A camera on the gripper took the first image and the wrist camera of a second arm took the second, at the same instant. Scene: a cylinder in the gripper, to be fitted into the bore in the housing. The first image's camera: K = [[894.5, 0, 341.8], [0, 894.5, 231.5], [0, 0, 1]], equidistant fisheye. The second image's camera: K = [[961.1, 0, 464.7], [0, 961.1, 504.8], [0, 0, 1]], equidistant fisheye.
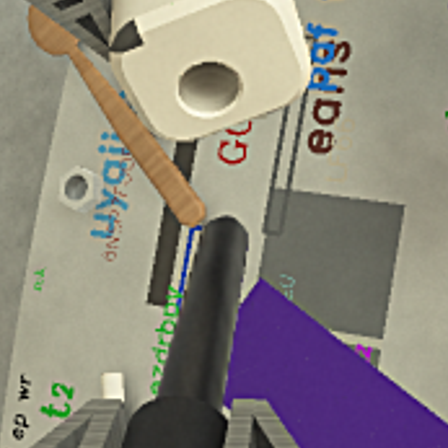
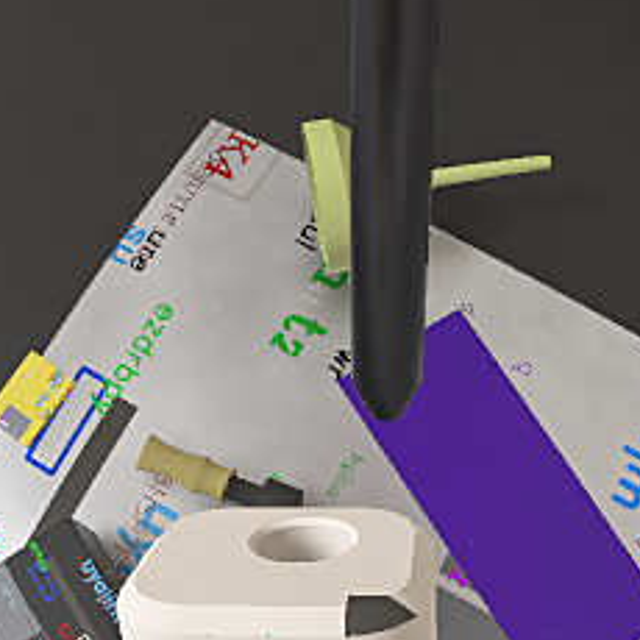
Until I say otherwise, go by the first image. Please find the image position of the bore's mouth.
x=209, y=89

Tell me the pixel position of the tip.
x=227, y=227

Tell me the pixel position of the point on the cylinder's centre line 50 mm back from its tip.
x=189, y=401

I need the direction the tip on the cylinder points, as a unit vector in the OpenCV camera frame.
[-0.02, -0.43, 0.90]

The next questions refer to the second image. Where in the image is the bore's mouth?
x=303, y=538

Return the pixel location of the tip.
x=386, y=409

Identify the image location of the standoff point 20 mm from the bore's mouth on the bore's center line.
x=290, y=339

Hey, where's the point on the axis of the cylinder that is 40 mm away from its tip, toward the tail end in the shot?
x=393, y=81

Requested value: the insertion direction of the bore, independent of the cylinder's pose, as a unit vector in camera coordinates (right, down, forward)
[0.00, 0.93, 0.38]

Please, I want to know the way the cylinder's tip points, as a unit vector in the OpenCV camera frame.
[-0.06, 0.74, 0.67]

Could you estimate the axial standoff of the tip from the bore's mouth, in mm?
6.2 mm

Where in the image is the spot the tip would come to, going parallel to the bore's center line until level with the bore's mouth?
x=387, y=459

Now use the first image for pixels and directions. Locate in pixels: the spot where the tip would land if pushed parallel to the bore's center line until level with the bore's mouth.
x=224, y=203

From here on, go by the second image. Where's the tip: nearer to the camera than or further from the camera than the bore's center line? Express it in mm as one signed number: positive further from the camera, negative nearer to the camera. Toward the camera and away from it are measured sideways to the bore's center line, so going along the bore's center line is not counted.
22.4

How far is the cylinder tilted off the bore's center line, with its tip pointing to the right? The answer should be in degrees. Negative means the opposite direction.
-0.9

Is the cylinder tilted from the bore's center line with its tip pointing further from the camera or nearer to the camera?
Further

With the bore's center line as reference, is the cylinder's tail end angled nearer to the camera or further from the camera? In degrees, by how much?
Nearer, 20.2°
